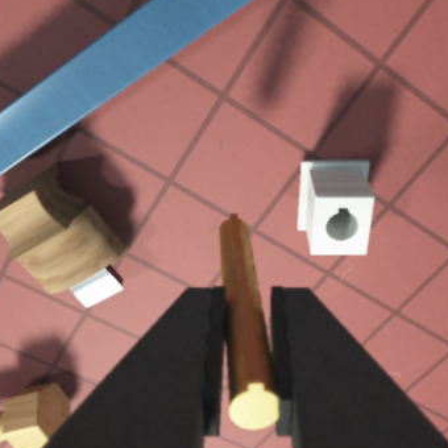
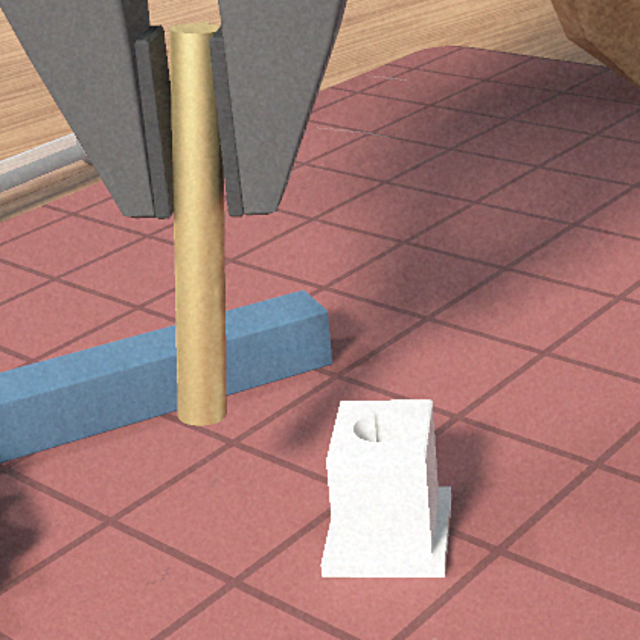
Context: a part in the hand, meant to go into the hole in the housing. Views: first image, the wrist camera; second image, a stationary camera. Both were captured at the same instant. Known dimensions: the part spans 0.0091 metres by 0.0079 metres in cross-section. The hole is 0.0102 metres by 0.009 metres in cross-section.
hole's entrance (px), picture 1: [342, 226]
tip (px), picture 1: [233, 231]
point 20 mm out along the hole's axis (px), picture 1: [355, 268]
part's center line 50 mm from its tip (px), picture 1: [248, 354]
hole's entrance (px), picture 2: [381, 427]
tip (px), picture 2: [202, 414]
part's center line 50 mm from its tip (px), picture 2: [197, 113]
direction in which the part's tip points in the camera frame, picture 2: [-0.01, 0.97, 0.24]
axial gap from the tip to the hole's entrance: 2.6 mm
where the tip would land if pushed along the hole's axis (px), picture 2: [204, 428]
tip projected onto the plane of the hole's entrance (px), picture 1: [234, 226]

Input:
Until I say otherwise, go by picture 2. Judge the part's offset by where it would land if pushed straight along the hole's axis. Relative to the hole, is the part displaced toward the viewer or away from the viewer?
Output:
Away from the viewer

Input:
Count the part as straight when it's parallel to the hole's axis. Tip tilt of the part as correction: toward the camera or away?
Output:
As correction, the tip should be tilted 3° away from the camera.

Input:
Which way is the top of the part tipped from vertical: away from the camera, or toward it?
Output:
away

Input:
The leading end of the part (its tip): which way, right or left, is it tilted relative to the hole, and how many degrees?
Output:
Left, 5°

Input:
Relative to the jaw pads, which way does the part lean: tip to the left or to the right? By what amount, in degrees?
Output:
left, 4°

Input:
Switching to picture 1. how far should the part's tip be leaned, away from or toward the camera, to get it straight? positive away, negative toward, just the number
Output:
-3°

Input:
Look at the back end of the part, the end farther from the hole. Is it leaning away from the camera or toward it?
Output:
Toward it
